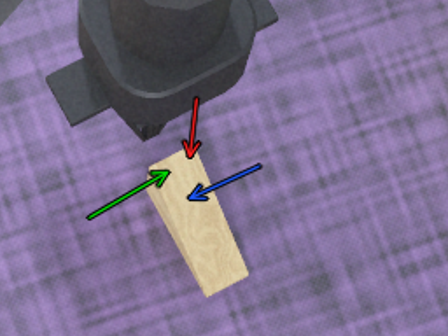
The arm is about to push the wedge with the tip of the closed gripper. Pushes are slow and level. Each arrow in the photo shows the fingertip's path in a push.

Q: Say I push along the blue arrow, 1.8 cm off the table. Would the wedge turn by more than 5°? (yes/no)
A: yes
